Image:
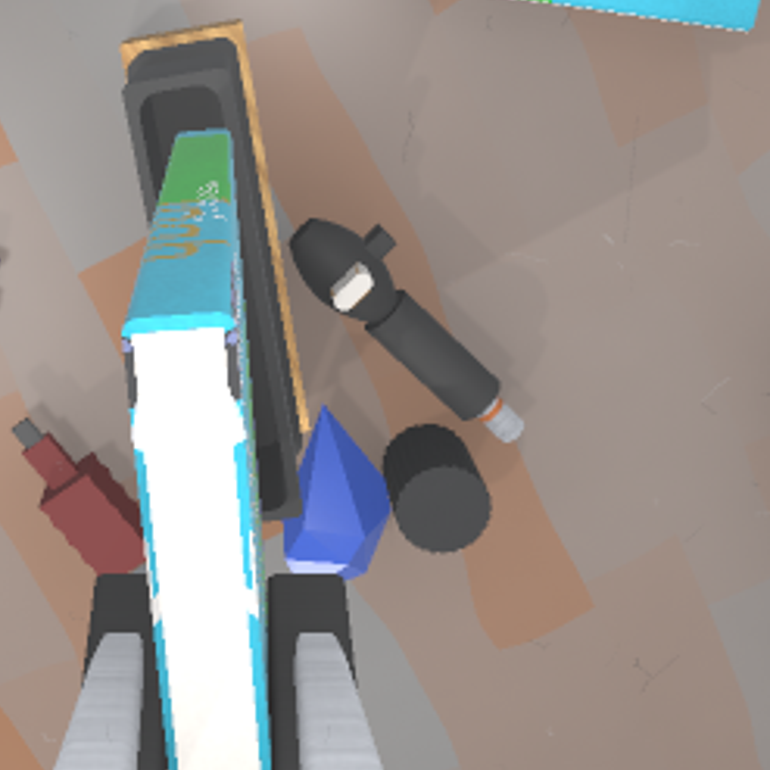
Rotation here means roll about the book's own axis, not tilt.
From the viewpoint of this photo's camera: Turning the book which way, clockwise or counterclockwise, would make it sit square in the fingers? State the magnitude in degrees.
Clockwise, 5°
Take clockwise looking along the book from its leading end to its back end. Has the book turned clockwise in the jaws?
Yes
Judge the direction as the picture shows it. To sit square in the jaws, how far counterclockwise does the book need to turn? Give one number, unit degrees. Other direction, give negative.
-5
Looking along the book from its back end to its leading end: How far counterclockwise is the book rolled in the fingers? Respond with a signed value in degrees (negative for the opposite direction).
5
